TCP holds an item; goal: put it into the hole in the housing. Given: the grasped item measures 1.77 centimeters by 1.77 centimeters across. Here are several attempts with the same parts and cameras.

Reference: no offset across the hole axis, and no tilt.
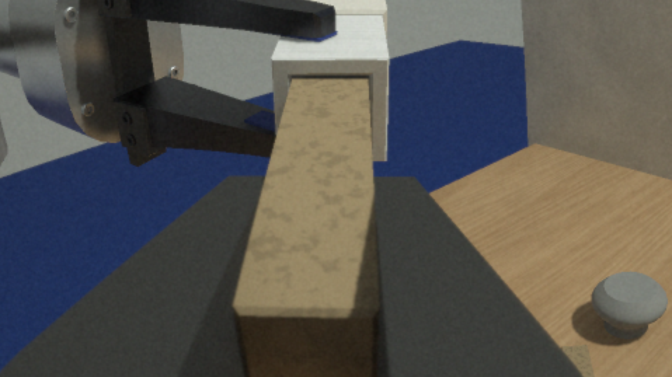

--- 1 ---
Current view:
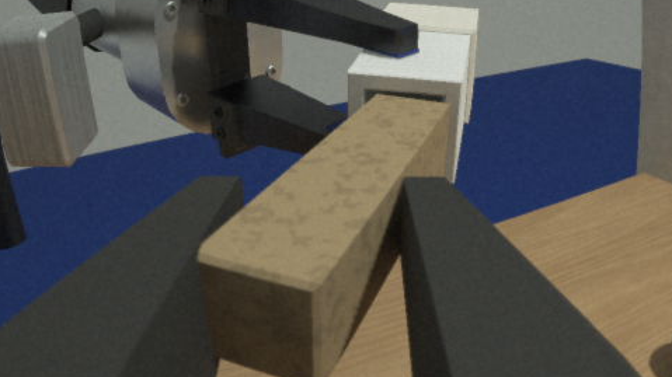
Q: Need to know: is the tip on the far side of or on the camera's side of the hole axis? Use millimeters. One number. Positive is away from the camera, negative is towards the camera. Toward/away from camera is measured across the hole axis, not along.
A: -0.7
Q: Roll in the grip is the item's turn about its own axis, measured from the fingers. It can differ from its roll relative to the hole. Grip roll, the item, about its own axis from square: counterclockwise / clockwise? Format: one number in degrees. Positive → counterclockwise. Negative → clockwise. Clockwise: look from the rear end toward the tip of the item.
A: -1.7
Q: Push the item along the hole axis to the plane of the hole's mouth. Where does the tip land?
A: [413, 129]
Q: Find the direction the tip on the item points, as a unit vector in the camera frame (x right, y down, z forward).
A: [0.34, -0.34, 0.88]

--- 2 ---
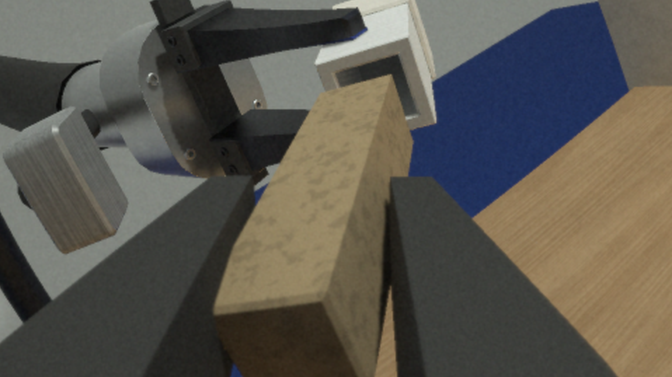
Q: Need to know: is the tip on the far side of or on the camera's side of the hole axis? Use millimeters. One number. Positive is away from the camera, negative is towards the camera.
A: -4.2
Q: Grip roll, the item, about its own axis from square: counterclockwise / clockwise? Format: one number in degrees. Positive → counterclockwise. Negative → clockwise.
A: +18.6
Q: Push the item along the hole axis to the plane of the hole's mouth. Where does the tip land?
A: [372, 79]
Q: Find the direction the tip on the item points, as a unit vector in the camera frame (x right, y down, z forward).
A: [0.15, -0.44, 0.89]

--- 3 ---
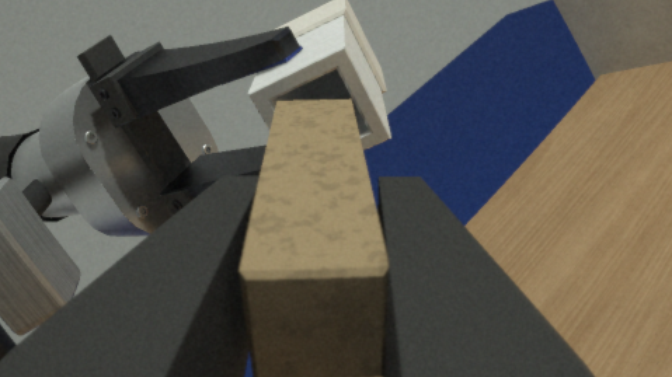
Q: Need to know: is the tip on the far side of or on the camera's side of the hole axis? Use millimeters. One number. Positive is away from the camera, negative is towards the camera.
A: +1.8
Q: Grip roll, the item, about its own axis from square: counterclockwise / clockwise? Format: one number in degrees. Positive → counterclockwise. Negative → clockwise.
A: +0.3
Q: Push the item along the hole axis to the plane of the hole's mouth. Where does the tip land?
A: [316, 122]
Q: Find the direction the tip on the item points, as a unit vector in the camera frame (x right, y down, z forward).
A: [-0.07, -0.34, 0.94]

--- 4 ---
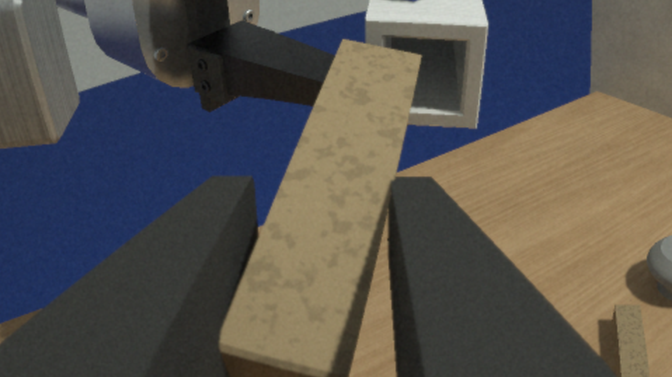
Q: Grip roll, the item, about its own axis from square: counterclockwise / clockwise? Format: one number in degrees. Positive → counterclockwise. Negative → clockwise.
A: -6.1
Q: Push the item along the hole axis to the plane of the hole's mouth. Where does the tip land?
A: [378, 73]
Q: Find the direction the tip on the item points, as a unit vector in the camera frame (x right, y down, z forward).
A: [0.20, -0.65, 0.73]

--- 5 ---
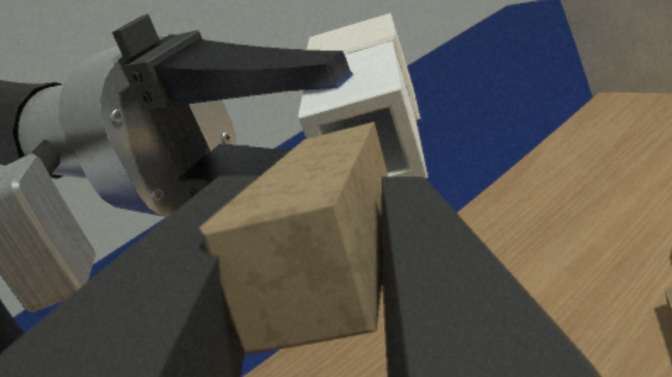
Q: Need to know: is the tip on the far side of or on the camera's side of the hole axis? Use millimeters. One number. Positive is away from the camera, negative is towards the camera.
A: -0.5
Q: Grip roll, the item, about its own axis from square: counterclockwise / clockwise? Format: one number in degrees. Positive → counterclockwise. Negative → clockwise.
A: +14.8
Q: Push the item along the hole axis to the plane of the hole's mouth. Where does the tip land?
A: [349, 147]
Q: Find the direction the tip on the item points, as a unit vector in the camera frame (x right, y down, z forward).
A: [0.08, -0.15, 0.98]

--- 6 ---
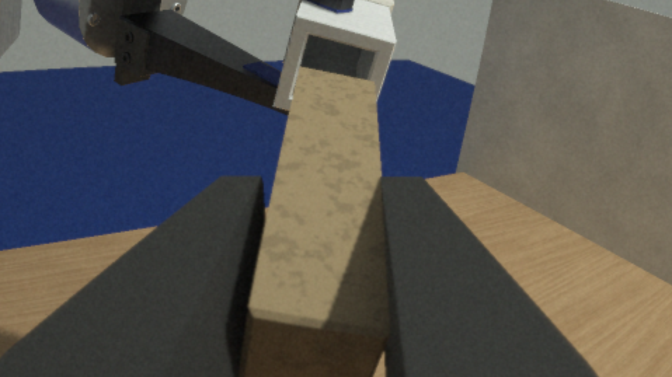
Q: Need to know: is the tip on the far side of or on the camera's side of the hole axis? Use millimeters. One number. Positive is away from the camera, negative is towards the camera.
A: +0.2
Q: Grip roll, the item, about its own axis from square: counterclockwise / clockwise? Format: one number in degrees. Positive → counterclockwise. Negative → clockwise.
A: -12.7
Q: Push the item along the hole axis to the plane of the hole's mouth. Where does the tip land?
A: [332, 76]
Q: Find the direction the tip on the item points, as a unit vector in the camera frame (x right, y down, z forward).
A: [0.00, -0.50, 0.87]

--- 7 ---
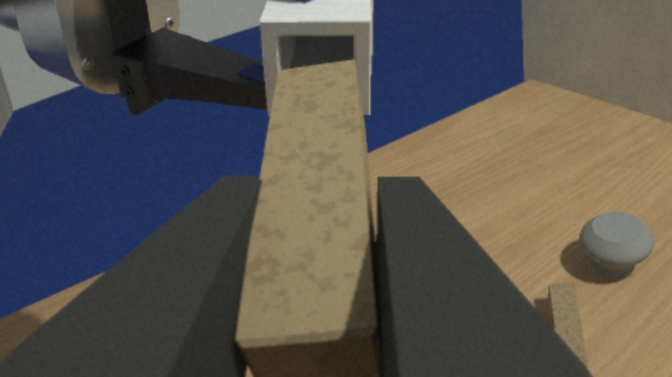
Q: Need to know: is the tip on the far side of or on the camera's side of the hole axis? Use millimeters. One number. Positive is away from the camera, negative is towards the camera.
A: +0.5
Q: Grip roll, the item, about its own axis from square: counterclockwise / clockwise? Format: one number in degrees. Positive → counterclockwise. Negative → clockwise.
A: +7.8
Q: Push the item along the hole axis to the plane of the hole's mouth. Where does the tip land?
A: [325, 72]
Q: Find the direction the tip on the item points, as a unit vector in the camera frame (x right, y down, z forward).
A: [-0.04, -0.55, 0.84]
